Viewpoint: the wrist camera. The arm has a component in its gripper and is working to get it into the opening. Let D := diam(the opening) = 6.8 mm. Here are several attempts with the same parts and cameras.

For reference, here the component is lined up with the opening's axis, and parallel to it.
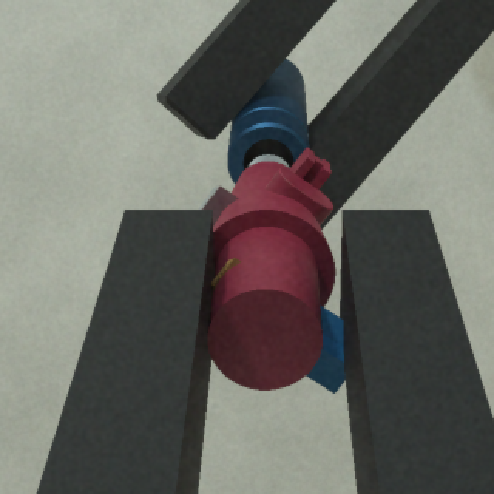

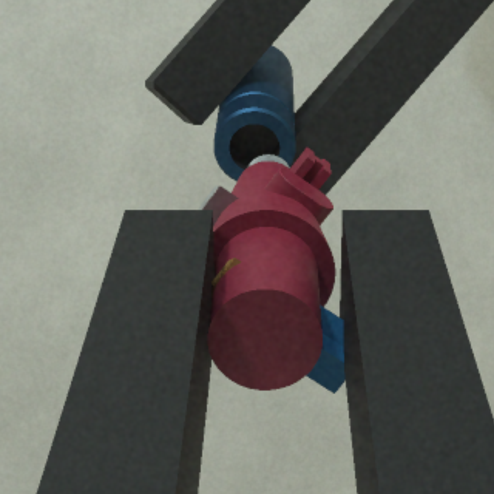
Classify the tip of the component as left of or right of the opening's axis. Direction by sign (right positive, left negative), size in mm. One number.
+2.0
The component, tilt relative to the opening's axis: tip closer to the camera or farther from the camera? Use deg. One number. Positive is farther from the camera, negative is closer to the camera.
0
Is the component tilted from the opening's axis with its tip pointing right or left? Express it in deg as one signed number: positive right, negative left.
0
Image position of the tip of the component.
[268, 175]
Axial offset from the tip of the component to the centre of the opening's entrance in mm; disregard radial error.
6.6 mm

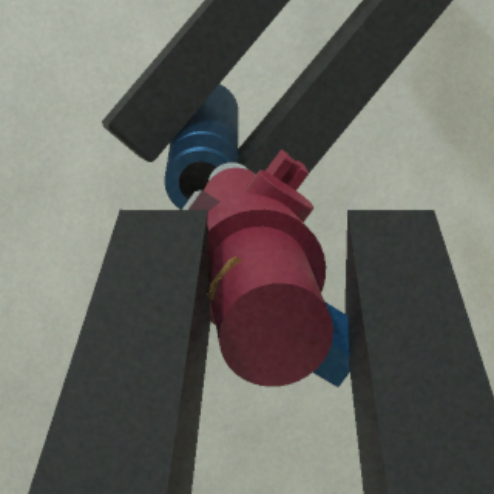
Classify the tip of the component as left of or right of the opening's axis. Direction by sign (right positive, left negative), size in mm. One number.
+4.0
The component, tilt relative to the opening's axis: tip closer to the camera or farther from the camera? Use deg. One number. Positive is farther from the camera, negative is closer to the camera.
+2
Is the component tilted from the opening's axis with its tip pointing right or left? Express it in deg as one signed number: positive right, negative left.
-6
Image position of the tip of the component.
[230, 183]
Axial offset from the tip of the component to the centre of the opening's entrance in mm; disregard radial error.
21.5 mm
